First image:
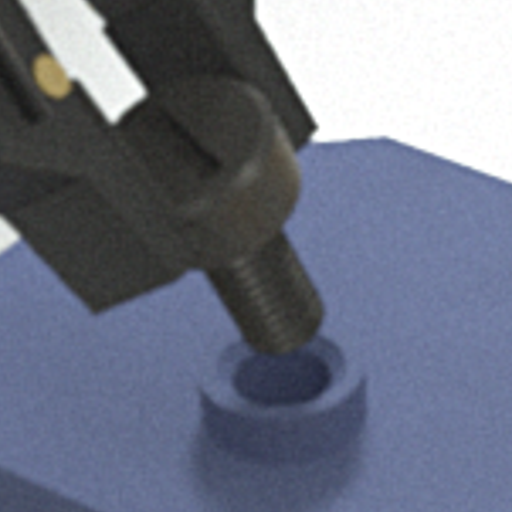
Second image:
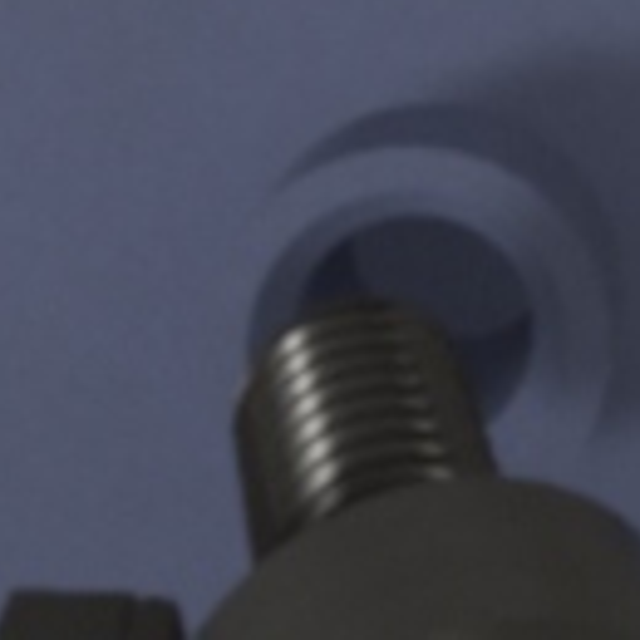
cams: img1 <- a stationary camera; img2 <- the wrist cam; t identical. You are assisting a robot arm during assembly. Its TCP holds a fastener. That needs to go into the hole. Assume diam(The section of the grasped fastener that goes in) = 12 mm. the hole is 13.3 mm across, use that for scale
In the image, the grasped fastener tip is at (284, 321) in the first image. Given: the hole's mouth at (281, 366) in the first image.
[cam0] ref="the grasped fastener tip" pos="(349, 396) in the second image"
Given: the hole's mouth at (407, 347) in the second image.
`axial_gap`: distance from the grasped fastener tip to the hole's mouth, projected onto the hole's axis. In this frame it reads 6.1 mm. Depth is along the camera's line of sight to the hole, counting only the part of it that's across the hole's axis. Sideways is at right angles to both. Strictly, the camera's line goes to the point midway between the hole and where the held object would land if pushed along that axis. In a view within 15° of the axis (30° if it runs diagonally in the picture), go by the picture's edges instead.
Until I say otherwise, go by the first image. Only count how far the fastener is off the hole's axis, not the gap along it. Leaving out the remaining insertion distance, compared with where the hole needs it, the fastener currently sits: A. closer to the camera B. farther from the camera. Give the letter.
B
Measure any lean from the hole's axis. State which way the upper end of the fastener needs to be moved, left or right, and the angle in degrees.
Right, 17 degrees
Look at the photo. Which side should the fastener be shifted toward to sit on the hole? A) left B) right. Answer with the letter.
A
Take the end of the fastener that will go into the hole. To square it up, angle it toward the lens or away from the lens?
Toward the lens
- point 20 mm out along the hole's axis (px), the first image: (270, 242)
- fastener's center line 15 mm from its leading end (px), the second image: (392, 576)
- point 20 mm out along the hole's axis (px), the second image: (326, 527)
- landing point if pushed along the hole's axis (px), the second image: (372, 347)
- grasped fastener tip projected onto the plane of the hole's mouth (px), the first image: (287, 358)
